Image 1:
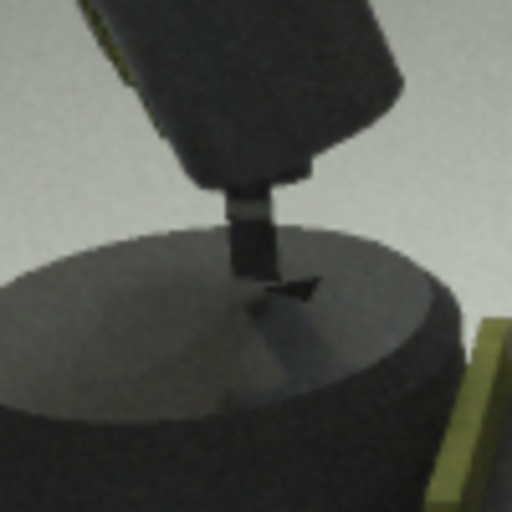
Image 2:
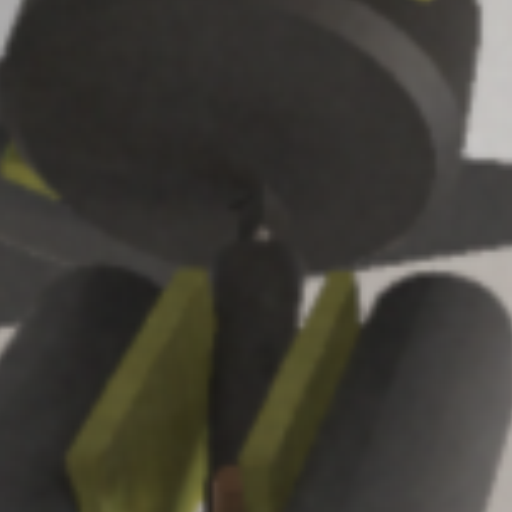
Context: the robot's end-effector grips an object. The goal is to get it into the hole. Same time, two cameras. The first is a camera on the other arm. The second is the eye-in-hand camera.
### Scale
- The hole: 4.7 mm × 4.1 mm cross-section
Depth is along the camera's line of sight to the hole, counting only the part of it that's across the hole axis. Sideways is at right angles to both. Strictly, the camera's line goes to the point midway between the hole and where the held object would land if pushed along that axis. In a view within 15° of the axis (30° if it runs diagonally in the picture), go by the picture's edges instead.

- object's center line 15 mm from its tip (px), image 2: (253, 348)
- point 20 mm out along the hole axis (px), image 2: (211, 404)

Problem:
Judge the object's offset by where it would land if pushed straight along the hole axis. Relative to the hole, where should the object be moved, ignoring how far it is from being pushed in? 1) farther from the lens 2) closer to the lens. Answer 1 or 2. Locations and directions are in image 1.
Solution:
2

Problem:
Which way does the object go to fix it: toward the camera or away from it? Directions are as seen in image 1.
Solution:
Toward the camera, 1 mm.

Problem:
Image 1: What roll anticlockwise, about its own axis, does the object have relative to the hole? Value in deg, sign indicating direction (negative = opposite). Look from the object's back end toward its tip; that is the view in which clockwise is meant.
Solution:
17
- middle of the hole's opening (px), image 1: (297, 288)
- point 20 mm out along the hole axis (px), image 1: (269, 25)
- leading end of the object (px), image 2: (264, 200)
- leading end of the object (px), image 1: (264, 276)

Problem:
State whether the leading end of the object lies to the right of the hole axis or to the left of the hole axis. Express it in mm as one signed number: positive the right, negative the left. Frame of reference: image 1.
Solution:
-2
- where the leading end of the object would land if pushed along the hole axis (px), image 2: (266, 191)
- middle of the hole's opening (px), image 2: (257, 207)

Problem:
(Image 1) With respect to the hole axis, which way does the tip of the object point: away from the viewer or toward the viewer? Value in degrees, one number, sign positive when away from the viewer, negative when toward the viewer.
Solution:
-6

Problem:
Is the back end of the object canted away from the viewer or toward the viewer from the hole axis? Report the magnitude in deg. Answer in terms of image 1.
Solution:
6 deg away
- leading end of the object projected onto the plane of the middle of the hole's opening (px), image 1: (265, 288)
